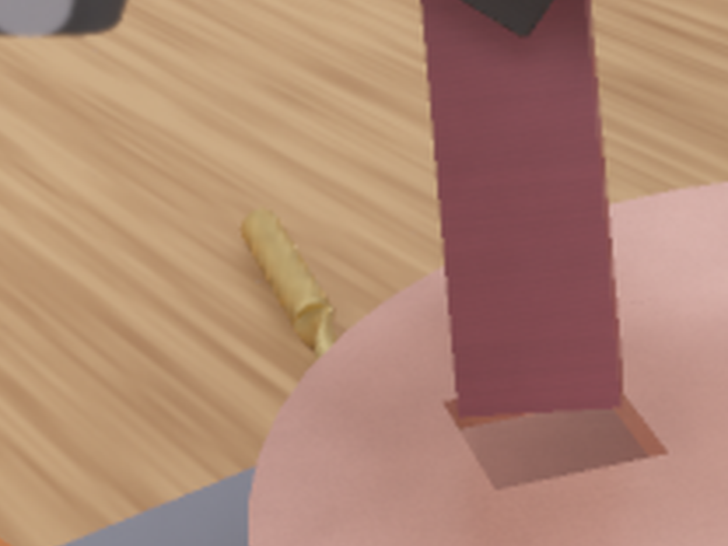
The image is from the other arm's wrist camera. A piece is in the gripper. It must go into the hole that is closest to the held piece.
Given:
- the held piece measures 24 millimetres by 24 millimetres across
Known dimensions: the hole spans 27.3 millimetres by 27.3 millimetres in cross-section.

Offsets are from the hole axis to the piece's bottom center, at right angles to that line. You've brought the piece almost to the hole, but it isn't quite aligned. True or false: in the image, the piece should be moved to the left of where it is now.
False
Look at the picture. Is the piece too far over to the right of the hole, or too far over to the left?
left
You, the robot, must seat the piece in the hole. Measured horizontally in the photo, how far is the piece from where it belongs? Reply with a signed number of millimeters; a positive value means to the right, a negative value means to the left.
-1.1 mm
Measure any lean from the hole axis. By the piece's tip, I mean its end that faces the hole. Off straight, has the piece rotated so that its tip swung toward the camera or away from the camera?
Toward the camera
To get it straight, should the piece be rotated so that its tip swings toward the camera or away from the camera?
Away from the camera
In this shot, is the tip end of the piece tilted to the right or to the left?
It's tilted to the right.
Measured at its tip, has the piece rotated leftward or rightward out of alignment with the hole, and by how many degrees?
Rightward, 1.9°
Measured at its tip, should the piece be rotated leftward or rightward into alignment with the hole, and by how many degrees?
Leftward, 1.9°
